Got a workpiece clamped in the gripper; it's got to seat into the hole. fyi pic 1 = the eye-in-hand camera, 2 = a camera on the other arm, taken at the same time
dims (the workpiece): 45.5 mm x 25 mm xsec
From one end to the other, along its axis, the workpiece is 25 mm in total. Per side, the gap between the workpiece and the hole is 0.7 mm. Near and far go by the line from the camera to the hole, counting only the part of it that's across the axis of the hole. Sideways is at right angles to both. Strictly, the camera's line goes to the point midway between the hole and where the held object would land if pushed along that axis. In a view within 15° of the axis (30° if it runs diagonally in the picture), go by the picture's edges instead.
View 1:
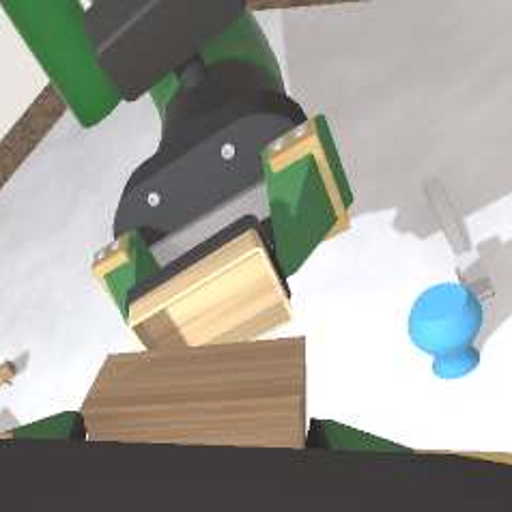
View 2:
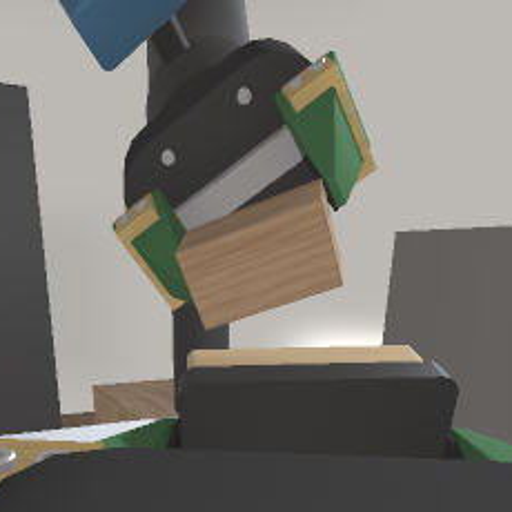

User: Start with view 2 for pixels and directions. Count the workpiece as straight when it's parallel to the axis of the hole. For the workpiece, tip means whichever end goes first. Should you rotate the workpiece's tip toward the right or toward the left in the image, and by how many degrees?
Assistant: Toward the right, 11.9°
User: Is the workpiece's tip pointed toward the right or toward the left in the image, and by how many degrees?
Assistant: Toward the left, 11.9°
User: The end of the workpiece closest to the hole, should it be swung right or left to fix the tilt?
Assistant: It should be swung right.
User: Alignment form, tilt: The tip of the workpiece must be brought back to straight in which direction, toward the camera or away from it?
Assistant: The tip must be brought back 4.0° toward the camera.
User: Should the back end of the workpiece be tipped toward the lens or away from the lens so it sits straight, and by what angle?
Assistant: Away from the lens, 4.0°
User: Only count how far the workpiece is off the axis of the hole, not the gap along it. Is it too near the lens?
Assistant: Yes
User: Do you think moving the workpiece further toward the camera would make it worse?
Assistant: Yes
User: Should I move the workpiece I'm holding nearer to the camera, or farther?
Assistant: I should move it farther.
